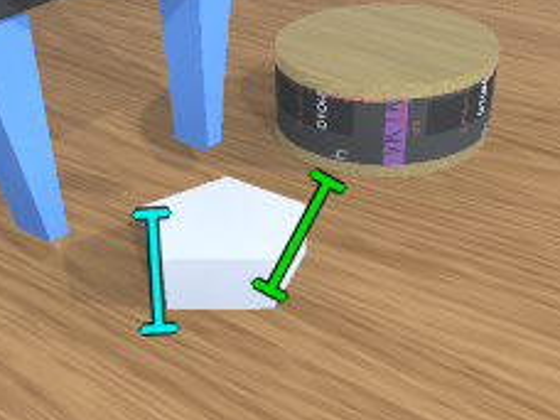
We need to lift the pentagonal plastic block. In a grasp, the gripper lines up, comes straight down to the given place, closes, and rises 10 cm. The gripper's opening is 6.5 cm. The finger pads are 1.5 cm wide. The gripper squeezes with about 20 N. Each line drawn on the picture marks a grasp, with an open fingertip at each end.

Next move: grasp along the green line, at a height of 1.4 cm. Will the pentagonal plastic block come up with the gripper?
Yes.
